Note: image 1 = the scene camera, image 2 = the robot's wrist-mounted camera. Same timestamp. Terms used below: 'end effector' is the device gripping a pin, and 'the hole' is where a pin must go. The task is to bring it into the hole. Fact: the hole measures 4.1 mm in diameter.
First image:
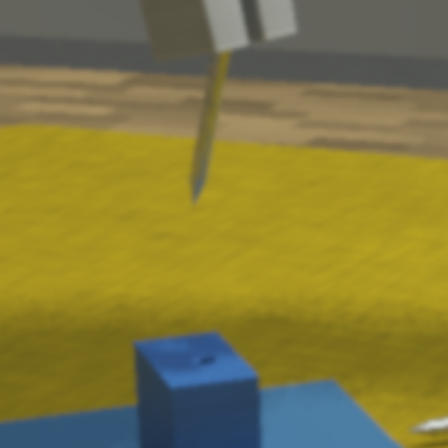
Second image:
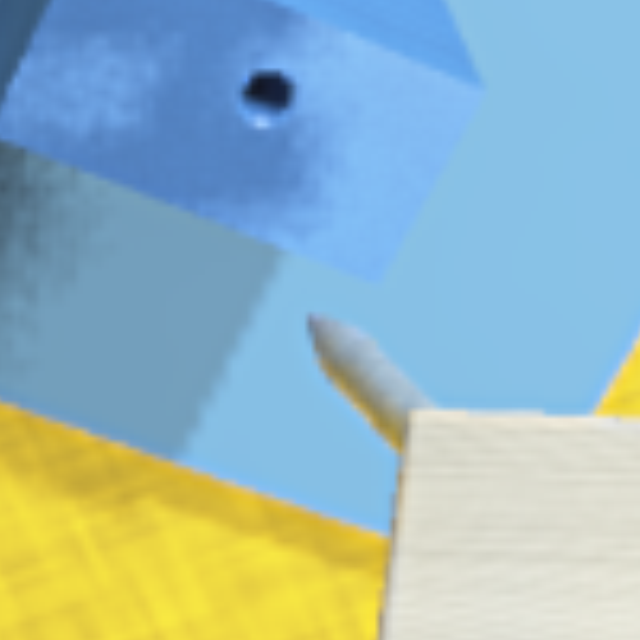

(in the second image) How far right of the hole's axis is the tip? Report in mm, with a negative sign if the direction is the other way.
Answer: -0.7
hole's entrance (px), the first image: (205, 360)
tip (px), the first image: (193, 204)
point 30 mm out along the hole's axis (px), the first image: (198, 226)
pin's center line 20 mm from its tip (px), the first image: (208, 120)
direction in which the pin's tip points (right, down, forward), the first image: [-0.15, 0.86, 0.48]
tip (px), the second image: (309, 316)
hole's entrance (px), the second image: (267, 98)
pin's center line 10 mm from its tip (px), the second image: (372, 383)
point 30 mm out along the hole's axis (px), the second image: (309, 273)
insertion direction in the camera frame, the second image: [-0.22, -0.50, 0.84]
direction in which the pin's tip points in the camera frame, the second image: [-0.49, -0.44, 0.75]
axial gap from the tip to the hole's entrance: 35.1 mm
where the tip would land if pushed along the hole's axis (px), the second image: (259, 104)
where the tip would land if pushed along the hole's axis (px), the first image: (201, 360)
